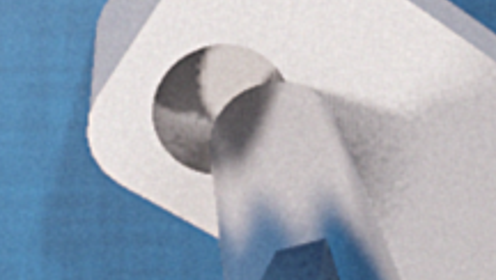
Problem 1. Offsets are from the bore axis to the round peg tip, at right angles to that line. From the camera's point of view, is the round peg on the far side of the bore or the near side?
The far side
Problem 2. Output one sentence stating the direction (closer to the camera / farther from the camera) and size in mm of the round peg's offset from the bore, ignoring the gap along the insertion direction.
The round peg is 7.1 mm farther from the camera.
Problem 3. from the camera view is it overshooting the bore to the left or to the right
to the right
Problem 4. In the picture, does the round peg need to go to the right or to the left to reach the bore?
It needs to go to the left.
